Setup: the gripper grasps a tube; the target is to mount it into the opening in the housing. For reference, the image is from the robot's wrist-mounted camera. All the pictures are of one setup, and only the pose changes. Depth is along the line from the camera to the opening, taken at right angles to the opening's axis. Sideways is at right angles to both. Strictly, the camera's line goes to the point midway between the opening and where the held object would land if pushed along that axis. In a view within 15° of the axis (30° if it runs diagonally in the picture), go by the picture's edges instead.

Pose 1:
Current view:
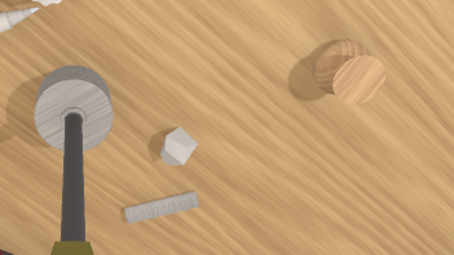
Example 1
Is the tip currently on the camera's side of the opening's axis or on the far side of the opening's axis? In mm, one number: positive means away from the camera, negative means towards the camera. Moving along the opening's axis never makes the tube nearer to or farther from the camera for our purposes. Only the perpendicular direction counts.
0.0

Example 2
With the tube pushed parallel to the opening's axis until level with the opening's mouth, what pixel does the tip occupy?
[73, 121]

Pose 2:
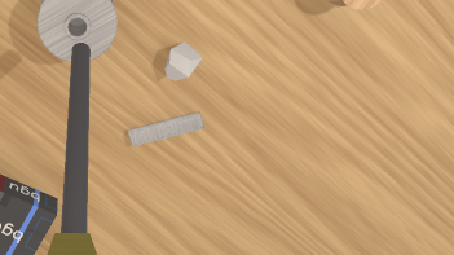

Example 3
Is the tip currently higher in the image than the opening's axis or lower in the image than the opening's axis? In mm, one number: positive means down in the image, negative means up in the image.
4.5

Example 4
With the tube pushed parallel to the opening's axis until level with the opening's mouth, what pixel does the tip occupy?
[80, 36]

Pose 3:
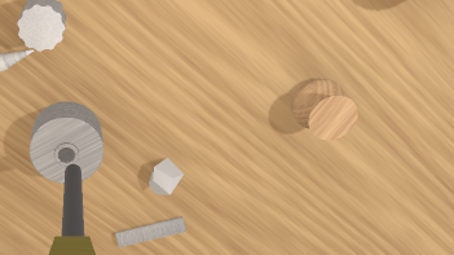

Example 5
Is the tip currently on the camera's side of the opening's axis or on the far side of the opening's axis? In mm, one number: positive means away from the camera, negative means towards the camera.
2.4

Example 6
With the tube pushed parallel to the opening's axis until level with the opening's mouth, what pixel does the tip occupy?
[73, 159]

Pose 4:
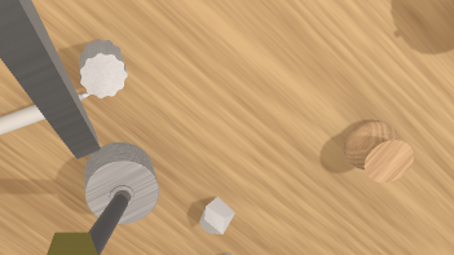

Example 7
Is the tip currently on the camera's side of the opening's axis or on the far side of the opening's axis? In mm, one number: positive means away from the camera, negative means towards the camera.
-4.0

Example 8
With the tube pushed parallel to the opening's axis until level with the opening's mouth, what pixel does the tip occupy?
[118, 191]

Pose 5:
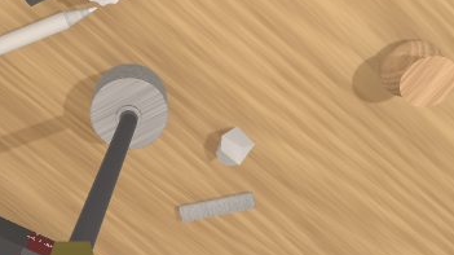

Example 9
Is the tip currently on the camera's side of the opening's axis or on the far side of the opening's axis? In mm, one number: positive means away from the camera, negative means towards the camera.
-2.3

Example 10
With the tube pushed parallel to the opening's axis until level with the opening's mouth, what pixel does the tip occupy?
[129, 114]

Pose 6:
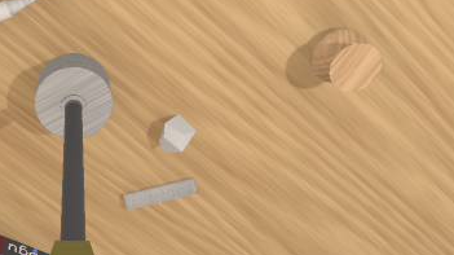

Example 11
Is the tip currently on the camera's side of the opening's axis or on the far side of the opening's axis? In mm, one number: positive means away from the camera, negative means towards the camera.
-2.0

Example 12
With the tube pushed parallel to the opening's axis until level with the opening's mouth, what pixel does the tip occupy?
[73, 104]

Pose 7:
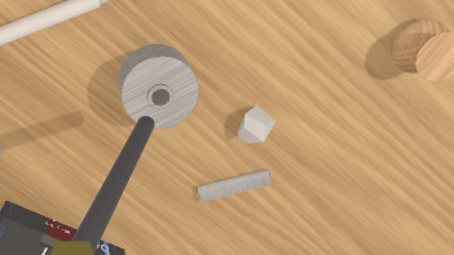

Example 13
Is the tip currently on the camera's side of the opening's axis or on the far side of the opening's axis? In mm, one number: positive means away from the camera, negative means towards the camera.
2.9

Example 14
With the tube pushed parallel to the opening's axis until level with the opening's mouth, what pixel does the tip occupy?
[142, 109]

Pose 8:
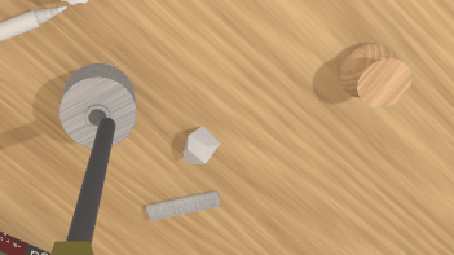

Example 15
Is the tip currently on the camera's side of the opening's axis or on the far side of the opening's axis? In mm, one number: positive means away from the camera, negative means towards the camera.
0.1

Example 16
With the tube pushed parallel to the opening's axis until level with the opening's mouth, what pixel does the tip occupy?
[107, 118]
